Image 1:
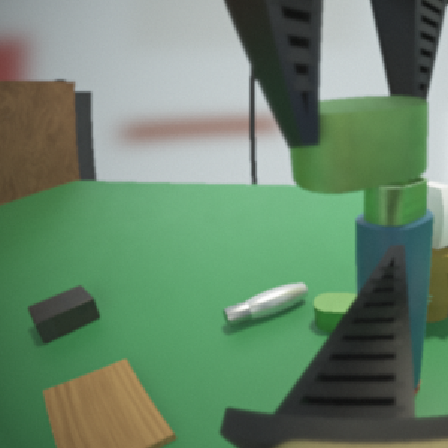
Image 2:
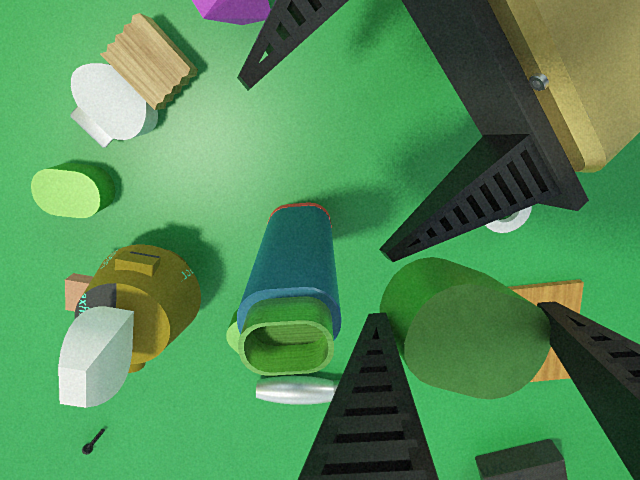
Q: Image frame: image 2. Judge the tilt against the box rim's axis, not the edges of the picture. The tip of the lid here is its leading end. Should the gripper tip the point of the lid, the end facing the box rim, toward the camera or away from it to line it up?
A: Toward the camera
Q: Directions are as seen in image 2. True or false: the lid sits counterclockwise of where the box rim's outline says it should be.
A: False.
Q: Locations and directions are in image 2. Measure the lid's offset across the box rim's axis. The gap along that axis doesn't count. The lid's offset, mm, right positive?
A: 45.1 mm
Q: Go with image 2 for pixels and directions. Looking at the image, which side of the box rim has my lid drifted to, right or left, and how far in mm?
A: Right, 45.1 mm
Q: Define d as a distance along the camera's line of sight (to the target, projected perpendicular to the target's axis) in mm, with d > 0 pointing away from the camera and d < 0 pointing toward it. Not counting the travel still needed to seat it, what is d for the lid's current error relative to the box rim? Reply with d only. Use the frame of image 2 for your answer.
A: -12.7
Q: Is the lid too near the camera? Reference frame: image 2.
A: Yes
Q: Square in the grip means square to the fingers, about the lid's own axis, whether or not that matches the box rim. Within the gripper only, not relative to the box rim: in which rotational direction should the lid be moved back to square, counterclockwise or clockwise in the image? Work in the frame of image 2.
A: Counterclockwise
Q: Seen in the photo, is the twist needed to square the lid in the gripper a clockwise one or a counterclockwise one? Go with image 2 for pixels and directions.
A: It's a counterclockwise twist.
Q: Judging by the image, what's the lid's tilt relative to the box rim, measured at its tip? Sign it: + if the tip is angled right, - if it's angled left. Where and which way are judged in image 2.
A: -9.5°
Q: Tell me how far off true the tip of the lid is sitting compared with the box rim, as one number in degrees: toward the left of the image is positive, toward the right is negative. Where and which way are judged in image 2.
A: 9.5°
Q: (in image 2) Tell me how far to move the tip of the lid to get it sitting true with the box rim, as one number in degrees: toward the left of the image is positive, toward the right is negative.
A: -9.5°
